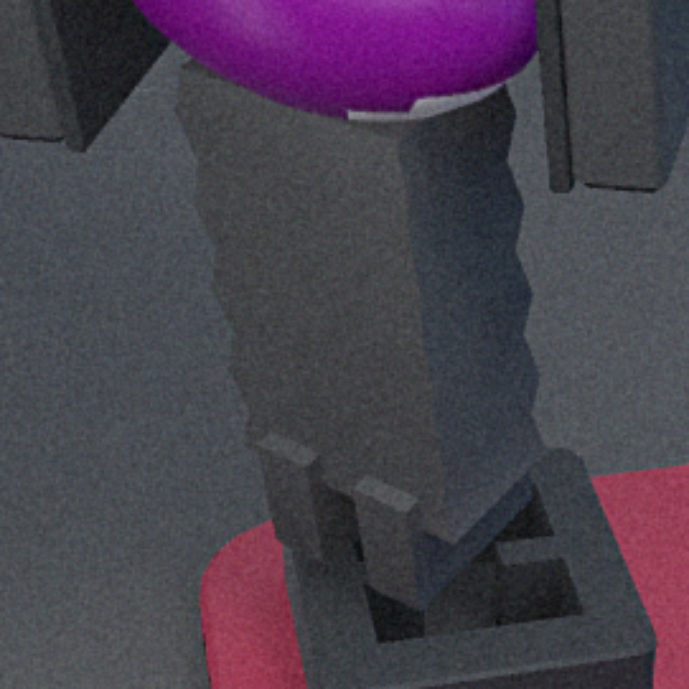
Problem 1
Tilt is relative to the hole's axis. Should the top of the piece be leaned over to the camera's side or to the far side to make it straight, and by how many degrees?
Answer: To the far side, 3 degrees.

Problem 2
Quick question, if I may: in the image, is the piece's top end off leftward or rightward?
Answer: It is off 6° leftward.

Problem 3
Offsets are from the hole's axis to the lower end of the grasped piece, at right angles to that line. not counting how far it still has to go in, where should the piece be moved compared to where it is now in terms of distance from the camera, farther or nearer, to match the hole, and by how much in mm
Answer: nearer, 1 mm

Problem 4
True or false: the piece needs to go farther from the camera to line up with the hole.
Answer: False

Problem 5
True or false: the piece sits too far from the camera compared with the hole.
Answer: True

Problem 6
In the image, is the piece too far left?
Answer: Yes

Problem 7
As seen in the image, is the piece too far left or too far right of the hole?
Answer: Too far left

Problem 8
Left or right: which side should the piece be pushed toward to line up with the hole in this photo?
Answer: right

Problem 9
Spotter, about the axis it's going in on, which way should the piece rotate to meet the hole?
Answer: Clockwise

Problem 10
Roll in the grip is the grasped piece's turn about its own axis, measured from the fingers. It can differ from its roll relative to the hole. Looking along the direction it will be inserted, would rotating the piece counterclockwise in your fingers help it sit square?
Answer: Yes

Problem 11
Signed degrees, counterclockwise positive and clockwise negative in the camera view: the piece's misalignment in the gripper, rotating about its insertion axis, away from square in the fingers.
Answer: -21°

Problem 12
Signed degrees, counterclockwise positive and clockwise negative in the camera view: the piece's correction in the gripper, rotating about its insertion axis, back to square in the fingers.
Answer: 21°
